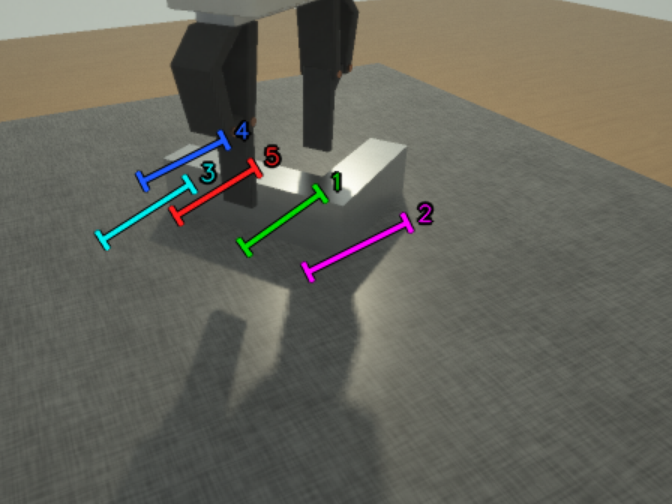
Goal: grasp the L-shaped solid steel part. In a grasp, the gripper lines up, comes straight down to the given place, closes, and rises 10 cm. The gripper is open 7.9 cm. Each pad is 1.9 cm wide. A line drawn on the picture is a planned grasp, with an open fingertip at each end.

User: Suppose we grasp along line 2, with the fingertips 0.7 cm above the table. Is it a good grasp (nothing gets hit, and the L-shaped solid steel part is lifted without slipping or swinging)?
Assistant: No.
